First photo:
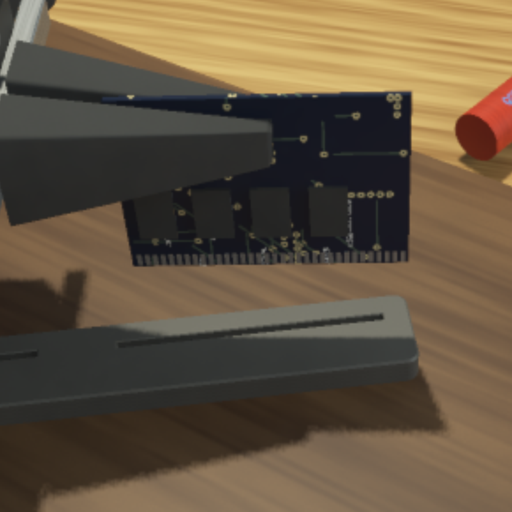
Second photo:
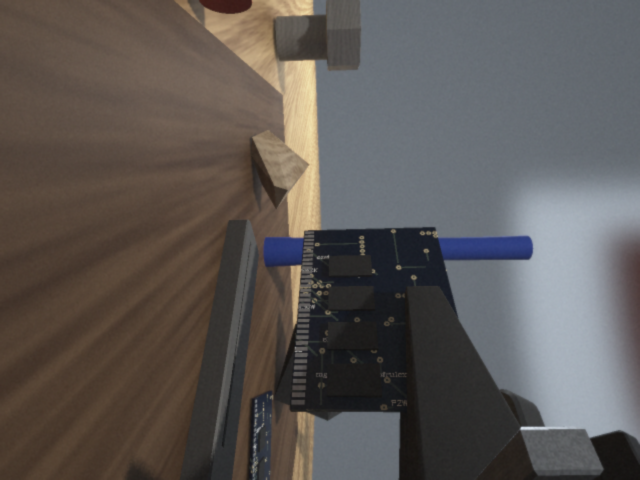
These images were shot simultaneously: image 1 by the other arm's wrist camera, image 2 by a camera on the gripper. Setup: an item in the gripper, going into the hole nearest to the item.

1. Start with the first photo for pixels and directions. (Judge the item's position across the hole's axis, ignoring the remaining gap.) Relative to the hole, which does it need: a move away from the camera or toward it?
toward

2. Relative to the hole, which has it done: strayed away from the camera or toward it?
away

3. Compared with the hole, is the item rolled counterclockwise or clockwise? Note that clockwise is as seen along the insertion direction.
Clockwise

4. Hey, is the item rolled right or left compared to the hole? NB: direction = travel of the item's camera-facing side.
Left

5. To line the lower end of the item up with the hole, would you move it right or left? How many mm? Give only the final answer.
Left, 6.3 mm

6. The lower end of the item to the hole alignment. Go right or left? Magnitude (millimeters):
Left, 6.3 mm

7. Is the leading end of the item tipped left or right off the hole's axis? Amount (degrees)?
Right, 1°

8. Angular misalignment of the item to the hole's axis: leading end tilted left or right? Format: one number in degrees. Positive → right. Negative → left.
1

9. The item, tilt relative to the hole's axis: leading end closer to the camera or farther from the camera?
Closer

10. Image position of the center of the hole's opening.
[250, 330]

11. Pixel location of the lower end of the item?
[270, 262]

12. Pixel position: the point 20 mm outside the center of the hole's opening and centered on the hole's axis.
[246, 275]

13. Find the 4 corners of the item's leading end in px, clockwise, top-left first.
[139, 262], [402, 258], [403, 263], [138, 266]

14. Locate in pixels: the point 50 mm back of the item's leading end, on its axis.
[256, 96]

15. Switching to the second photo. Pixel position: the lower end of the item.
[298, 304]

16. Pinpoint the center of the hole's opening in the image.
[239, 328]

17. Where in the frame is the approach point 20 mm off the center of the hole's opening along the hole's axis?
[299, 328]

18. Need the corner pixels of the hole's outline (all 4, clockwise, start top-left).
[250, 244], [251, 247], [224, 442], [222, 441]

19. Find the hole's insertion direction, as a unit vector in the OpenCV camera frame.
[-1.00, 0.02, 0.04]

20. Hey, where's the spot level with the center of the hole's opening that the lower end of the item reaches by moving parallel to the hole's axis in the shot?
[239, 305]

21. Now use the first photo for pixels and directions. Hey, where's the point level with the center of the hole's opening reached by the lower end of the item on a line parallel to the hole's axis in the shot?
[274, 316]
